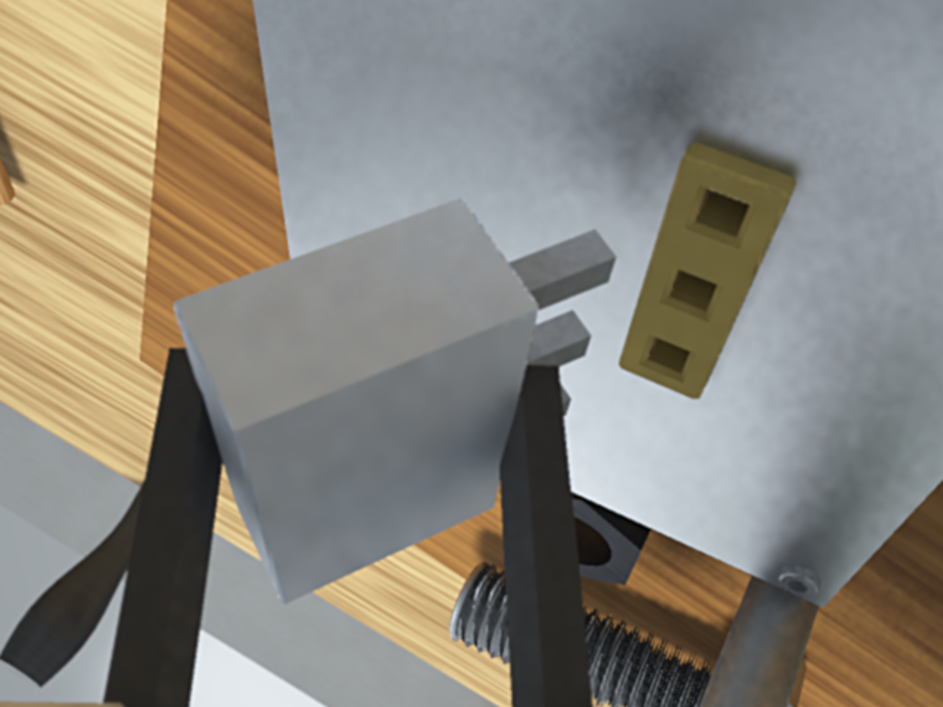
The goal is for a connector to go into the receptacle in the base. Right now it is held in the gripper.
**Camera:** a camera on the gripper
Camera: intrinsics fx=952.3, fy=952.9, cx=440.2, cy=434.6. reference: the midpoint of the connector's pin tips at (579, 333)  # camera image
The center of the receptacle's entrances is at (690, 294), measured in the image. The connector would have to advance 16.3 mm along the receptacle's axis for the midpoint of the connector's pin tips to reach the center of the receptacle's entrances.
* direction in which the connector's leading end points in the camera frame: [0.88, -0.38, 0.27]
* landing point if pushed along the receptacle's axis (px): (637, 233)
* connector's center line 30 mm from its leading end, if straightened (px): (441, 567)
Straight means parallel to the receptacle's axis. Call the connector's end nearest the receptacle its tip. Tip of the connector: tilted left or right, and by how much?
Right by 34°
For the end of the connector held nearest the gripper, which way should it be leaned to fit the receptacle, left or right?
right
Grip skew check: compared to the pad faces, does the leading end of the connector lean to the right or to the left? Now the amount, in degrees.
right, 62 degrees
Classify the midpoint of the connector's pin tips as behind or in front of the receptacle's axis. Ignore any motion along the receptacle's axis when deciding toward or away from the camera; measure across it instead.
in front
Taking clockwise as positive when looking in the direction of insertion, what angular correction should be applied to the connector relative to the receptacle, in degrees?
-3°
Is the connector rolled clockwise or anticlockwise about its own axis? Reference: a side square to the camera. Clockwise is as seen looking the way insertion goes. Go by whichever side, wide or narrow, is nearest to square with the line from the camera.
anticlockwise
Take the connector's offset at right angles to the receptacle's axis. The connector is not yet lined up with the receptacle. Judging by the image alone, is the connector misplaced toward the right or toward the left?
Toward the left
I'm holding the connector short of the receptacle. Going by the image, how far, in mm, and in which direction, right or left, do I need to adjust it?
9 mm, right
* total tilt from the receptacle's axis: 34 degrees
